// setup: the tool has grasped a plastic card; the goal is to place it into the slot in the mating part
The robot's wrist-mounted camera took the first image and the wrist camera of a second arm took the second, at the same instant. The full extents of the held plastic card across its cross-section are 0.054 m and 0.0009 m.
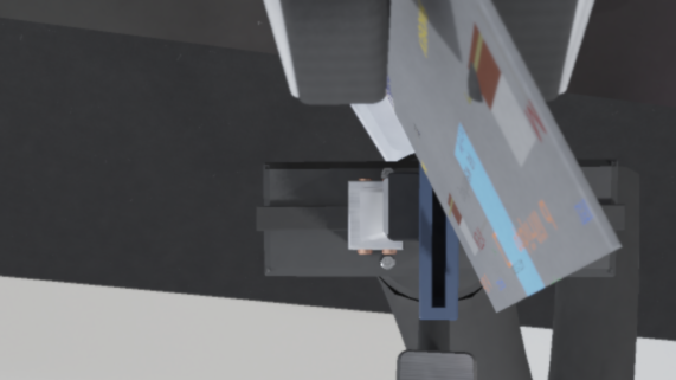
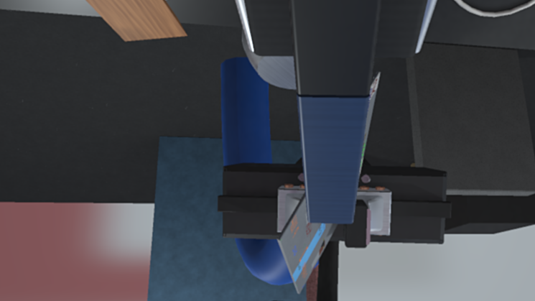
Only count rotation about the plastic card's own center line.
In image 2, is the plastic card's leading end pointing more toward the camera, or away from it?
Toward

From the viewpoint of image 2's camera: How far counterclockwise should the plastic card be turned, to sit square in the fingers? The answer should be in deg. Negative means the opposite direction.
26.7
